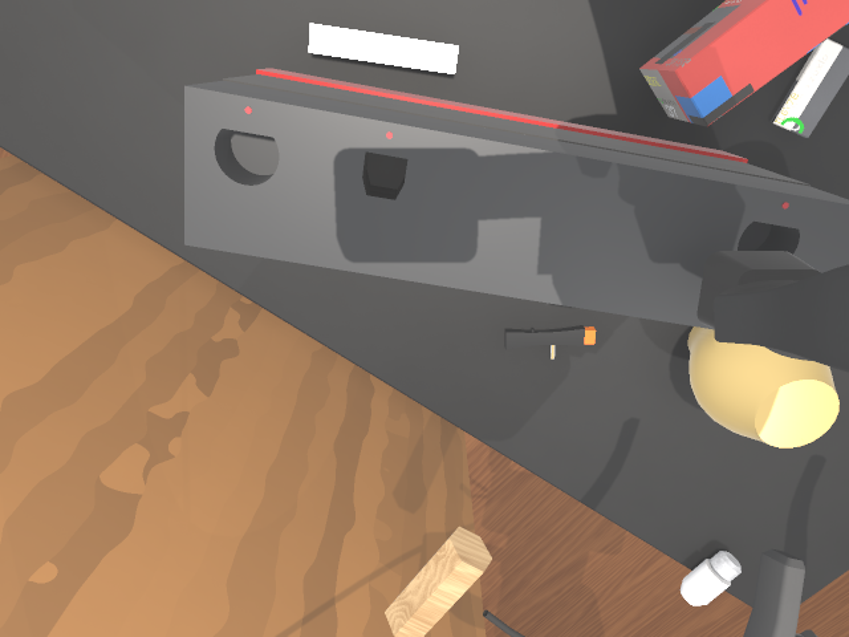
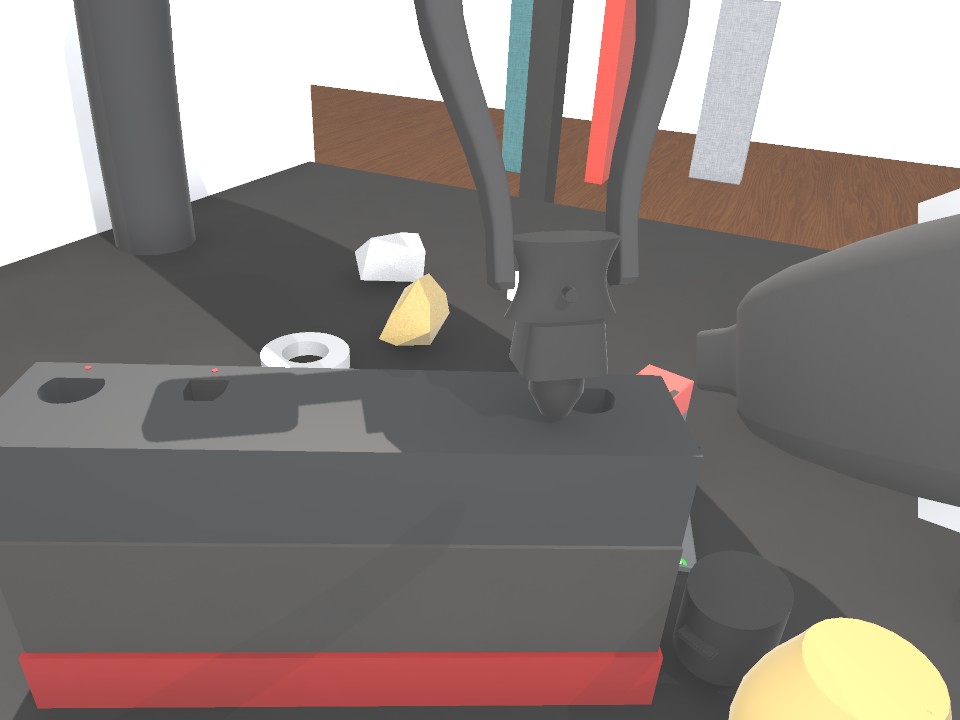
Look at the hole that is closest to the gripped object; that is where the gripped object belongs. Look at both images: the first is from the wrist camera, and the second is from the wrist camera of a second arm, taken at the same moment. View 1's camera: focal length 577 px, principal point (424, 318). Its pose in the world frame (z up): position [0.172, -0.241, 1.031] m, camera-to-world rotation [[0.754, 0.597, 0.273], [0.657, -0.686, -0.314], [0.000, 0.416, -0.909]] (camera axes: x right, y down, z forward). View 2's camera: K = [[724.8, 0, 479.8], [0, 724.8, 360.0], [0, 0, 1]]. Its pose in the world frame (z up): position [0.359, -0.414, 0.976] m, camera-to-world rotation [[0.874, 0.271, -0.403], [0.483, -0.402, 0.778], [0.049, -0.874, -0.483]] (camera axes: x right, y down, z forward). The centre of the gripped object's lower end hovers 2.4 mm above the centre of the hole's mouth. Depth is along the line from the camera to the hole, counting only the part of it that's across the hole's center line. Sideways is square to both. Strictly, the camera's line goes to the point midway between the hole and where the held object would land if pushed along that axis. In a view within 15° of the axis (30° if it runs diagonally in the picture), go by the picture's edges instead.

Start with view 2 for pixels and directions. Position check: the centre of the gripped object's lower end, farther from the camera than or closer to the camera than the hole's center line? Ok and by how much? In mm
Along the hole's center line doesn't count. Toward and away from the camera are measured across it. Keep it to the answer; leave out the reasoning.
Closer, 15 mm

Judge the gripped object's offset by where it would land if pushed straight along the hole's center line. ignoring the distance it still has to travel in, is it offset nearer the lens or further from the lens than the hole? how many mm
nearer the lens, 15 mm

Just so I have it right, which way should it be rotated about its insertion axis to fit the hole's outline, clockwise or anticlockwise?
Clockwise

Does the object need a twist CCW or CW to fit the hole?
It needs a 9.7° twist CW.

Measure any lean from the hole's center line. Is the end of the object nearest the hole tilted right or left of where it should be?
right

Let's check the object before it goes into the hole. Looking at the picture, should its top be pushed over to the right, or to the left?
Right

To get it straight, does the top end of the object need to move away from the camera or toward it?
Toward
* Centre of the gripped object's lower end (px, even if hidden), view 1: (719, 275)
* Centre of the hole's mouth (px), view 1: (768, 243)
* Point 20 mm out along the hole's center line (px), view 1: (804, 263)
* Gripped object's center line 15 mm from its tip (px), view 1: (742, 287)
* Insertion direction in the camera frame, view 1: [0.00, -0.42, 0.91]
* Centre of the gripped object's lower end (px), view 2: (554, 411)
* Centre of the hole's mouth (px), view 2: (586, 397)
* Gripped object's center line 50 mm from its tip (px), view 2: (564, 260)
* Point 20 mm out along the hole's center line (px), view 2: (594, 345)
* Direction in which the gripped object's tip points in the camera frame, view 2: [-0.02, 0.92, 0.39]
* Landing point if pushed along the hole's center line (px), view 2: (553, 417)
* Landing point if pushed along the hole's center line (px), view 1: (716, 273)

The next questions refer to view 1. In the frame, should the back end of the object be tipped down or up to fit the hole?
down
